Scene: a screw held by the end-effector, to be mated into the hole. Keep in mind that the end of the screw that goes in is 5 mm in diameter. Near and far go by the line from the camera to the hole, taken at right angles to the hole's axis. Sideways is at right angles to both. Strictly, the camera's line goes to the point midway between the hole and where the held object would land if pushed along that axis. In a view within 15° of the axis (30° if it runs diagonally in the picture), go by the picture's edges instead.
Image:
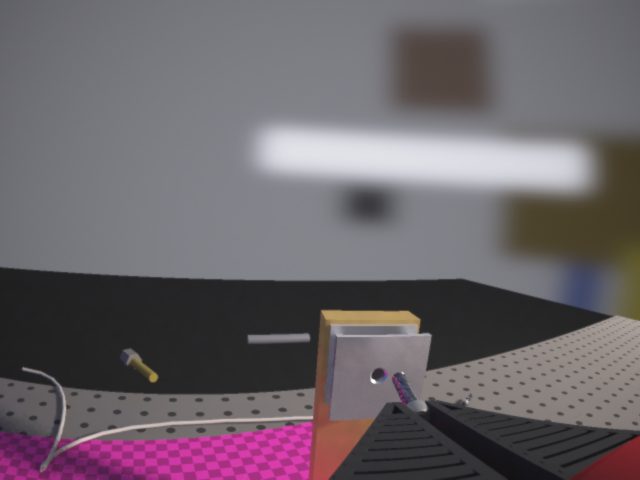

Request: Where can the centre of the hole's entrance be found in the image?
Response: [378, 375]
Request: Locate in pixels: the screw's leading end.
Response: [398, 377]
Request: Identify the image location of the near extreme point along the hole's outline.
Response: [375, 371]
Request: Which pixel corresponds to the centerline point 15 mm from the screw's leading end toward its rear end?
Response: [410, 401]
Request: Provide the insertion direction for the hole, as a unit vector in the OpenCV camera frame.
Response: [-0.14, -0.07, 0.99]
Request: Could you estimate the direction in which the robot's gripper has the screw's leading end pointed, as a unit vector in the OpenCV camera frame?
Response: [-0.04, -0.15, 0.99]
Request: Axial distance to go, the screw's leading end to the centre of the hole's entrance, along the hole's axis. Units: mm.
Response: 18.8 mm
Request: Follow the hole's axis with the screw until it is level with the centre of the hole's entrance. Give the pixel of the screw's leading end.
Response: [382, 357]
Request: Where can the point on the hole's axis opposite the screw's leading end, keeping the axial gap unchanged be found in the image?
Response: [394, 398]
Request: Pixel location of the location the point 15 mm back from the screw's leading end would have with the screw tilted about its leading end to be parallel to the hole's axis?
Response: [414, 398]
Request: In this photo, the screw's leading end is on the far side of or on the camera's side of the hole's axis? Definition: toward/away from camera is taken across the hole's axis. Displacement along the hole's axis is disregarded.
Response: camera's side
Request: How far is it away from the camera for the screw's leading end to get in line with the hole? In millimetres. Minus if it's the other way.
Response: 6.3
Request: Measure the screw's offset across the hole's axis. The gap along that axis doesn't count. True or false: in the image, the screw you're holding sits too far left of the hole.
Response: False
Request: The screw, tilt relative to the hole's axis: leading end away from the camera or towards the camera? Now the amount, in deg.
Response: towards, 1°
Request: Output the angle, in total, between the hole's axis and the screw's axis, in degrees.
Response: 7°
